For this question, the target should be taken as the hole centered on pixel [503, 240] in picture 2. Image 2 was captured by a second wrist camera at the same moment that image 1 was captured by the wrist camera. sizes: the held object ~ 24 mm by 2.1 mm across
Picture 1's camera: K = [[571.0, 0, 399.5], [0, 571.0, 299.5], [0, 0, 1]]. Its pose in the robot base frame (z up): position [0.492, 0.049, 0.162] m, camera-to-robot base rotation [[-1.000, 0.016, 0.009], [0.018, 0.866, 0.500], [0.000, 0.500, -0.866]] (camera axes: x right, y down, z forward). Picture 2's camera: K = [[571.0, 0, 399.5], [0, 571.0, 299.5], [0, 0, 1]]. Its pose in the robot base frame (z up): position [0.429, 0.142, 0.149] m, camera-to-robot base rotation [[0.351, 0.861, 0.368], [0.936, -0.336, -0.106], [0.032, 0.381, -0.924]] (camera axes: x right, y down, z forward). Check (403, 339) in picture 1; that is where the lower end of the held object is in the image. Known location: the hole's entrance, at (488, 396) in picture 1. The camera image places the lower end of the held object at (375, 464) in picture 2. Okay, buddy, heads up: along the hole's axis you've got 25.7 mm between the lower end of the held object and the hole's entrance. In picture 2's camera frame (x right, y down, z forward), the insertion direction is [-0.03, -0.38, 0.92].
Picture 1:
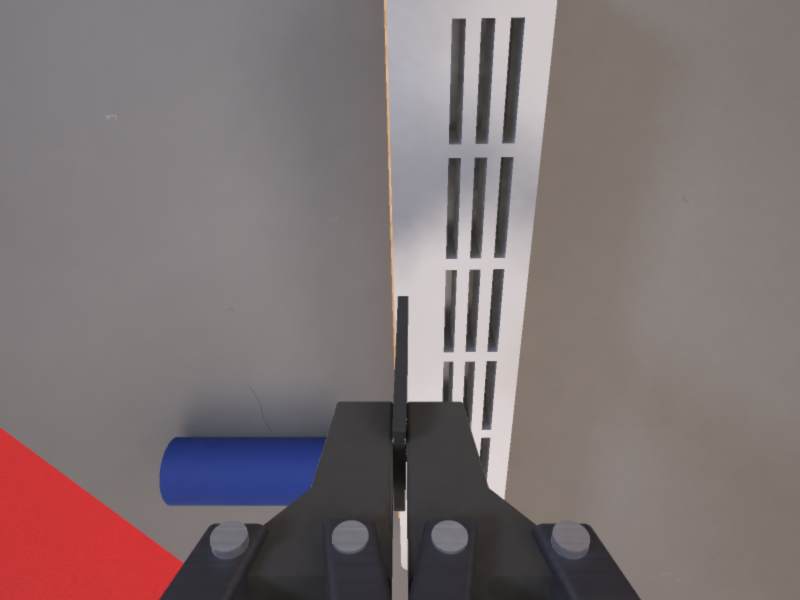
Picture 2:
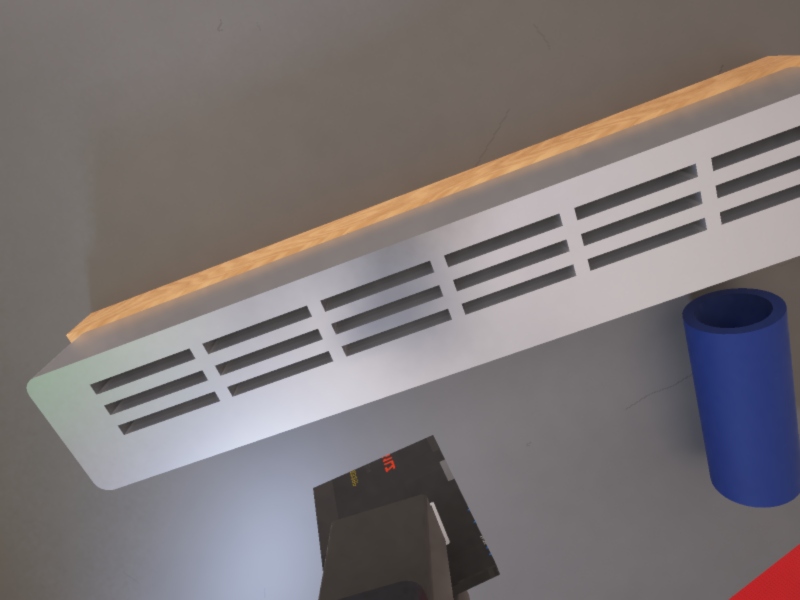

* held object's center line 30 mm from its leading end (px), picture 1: (399, 464)
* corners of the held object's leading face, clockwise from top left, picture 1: (397, 295), (408, 295), (407, 377), (398, 377)
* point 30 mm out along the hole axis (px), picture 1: (506, 479)
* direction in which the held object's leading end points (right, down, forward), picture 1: [0.02, -0.65, 0.76]
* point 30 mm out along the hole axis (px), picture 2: (541, 295)
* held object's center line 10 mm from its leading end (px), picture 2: (385, 500)
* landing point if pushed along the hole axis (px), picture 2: (376, 391)
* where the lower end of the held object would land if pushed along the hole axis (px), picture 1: (402, 281)
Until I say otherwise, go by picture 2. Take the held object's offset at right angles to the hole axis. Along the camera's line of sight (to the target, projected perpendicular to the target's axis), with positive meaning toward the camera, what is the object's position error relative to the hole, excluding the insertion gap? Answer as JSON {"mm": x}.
{"mm": -28}
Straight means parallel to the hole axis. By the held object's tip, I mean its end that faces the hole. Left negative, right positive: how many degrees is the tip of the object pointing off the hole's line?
-11°
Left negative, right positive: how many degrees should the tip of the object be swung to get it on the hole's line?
11°
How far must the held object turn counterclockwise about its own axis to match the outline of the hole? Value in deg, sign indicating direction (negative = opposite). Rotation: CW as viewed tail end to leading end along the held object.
1
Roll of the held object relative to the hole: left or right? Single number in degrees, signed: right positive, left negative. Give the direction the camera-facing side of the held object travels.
1
